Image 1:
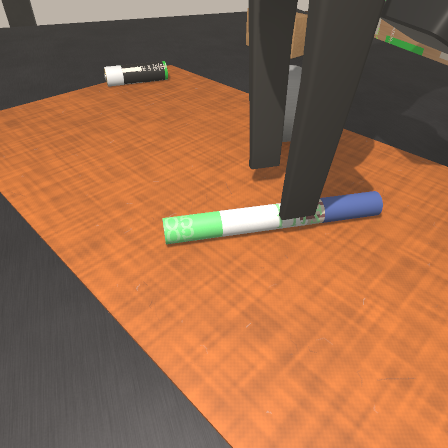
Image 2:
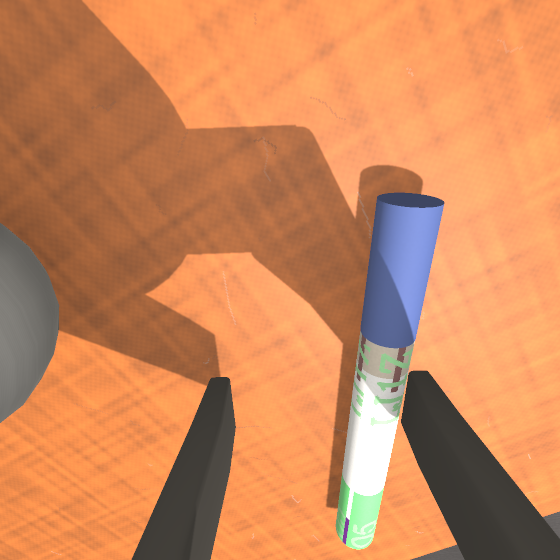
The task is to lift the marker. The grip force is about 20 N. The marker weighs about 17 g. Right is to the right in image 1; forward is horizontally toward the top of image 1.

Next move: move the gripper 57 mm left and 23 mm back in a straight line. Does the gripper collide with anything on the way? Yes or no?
No
